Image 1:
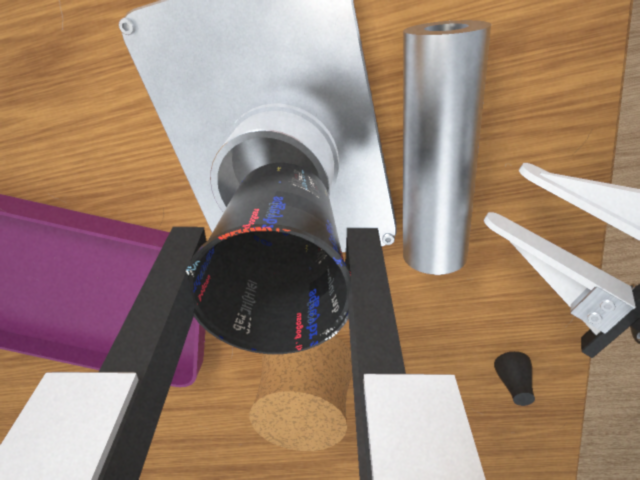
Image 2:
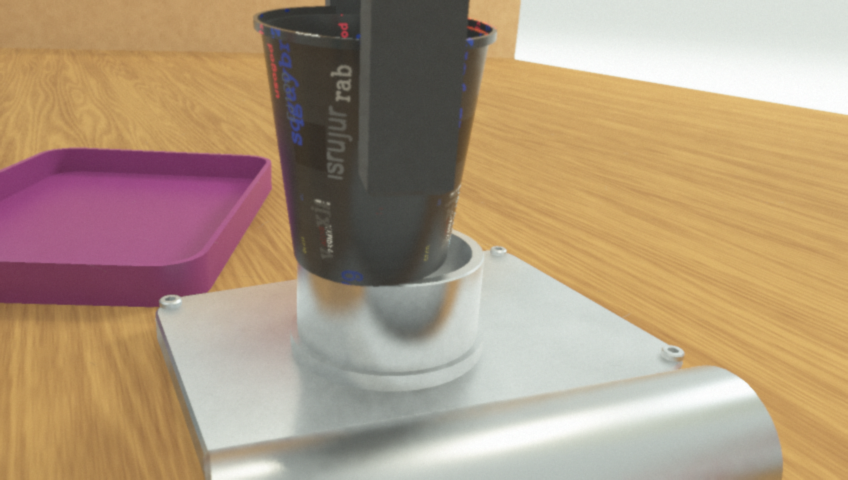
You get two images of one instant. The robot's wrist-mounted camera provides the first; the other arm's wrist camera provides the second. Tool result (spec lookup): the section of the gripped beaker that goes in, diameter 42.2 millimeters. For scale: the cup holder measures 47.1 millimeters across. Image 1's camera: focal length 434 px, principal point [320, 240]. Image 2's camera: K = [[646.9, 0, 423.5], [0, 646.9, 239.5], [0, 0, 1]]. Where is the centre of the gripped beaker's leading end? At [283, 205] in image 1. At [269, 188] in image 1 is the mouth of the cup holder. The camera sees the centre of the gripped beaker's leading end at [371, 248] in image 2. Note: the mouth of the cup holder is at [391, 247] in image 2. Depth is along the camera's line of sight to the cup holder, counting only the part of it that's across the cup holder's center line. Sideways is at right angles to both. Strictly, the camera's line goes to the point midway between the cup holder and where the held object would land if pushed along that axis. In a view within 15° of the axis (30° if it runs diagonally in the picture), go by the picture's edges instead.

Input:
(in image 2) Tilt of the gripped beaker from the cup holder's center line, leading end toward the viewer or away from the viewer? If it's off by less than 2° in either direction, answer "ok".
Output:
Away
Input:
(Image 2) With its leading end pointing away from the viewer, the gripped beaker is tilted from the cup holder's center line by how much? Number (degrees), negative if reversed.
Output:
6.0
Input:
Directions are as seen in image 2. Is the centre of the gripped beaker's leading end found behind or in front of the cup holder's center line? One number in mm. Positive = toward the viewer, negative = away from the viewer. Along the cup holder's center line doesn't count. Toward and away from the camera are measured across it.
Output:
8
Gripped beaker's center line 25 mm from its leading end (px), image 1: [278, 238]
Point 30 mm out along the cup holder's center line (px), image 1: [253, 223]
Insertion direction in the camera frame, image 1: [0.11, -0.55, 0.83]
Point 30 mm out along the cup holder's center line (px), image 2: [396, 144]
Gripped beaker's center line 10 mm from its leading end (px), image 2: [371, 215]
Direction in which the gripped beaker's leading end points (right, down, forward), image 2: [-0.06, 0.90, 0.44]
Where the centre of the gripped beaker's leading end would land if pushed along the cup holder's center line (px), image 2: [370, 255]
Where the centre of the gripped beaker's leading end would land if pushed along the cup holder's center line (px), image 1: [283, 203]
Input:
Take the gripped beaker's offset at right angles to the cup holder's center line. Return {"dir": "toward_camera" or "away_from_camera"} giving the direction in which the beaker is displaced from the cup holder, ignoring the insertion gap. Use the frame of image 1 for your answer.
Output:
{"dir": "away_from_camera"}
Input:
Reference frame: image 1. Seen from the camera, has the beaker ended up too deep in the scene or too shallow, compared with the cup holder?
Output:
Too deep
